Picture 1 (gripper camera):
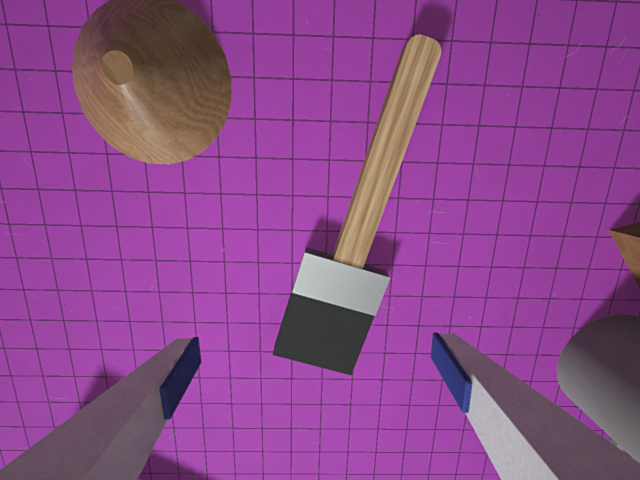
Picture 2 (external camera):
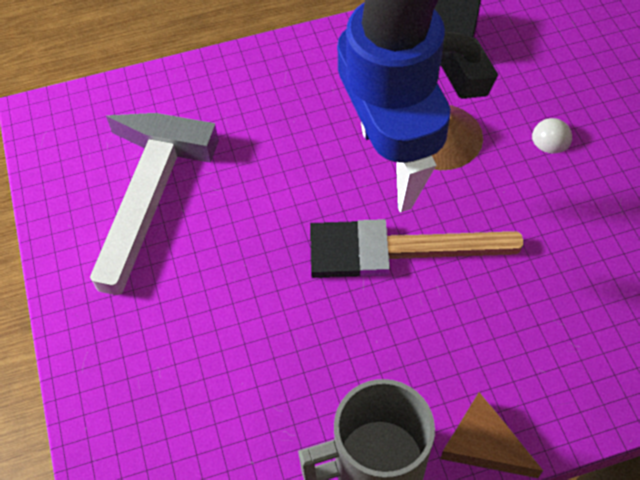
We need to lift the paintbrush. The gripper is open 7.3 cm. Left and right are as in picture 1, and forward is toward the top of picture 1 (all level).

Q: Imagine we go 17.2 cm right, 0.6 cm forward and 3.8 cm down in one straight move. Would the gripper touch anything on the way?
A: No
